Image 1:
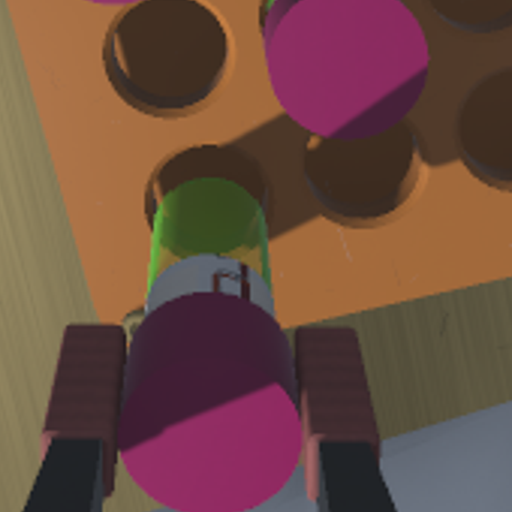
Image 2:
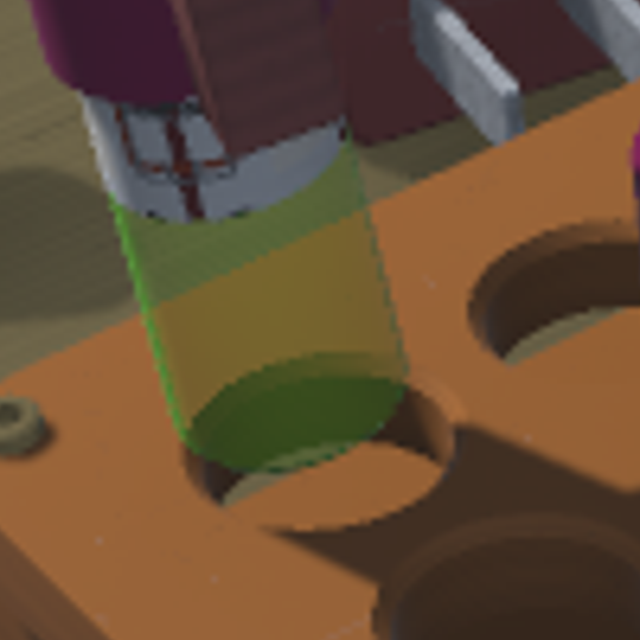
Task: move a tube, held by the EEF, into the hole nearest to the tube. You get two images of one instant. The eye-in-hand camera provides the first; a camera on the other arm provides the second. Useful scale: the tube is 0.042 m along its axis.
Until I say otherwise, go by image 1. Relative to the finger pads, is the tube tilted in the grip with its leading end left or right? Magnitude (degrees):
0 degrees
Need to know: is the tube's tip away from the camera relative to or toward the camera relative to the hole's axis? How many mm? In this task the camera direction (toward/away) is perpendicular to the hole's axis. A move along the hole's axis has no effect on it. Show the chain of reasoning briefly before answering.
Image 1: leading end at (209, 225), hole at (209, 203)
Image 2: leading end at (293, 401), hole at (325, 438)
Let g be the gap along the axis, d the offset away from image 1's camera, and s the offset to the right in image 1
s ≈ 0.0 mm
In image 1 it looks 3.0 mm out along the axis: 0.39 g + 0.92 d = 3.0
In image 2 it looks 2.6 mm out along the axis: 0.8 g - 0.14 d - 0.58 s = 2.6
Solving: g = 3.6 mm, d = 1.8 mm
Answer: Away, 1.8 mm
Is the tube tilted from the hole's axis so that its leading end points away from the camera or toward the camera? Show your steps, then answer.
Leading end at (209, 225)
30 mm back along its center line: (209, 362)
If it were straight, that would be at (210, 339)
The difference has a component of 23.4 px away from the camera
At about 8.33 px/mm, that's 23.4 / 8.33 = 2.8 mm
Its back end leans asin(2.8 / 30) = 5° that way, so its leading end points toward the camera
Answer: Toward
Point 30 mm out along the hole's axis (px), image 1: (209, 308)
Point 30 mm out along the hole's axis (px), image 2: (268, 49)
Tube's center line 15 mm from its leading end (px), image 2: (243, 215)
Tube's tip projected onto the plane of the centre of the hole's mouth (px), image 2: (299, 446)
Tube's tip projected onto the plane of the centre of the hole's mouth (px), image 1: (209, 214)
